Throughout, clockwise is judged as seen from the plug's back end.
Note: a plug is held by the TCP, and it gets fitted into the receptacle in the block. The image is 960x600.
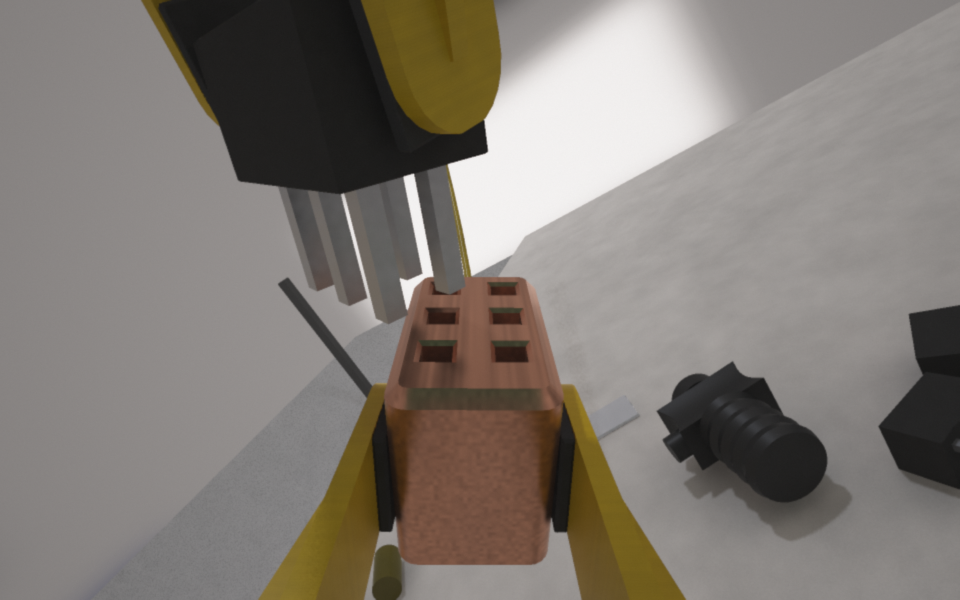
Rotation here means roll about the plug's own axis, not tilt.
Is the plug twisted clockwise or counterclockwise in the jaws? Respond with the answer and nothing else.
clockwise

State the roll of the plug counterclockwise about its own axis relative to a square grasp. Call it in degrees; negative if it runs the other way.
-9
